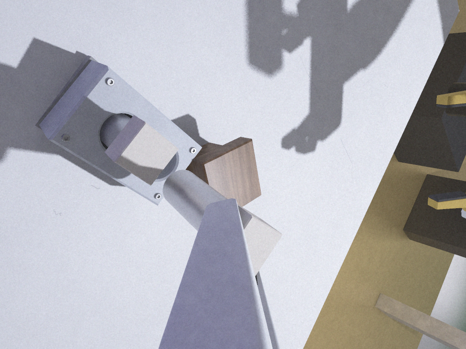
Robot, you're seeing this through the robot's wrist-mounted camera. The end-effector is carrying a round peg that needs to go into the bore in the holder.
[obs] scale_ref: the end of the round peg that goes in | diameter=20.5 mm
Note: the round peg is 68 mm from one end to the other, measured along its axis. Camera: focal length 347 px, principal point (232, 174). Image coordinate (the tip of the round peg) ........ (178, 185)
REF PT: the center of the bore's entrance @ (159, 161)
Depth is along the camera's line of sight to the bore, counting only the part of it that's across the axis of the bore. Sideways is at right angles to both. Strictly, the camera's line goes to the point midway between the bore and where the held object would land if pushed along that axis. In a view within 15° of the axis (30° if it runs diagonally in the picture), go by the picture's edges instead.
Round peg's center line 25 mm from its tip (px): (200, 205)
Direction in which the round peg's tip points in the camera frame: [-0.56, -0.35, 0.75]
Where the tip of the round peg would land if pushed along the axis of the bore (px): (157, 168)

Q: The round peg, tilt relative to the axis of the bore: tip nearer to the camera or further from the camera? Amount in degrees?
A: 0 degrees
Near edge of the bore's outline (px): (146, 150)
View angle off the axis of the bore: 30 degrees
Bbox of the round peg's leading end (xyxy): [164, 171, 192, 199]
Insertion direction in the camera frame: [-0.56, -0.34, 0.75]
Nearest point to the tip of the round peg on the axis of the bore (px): (181, 178)
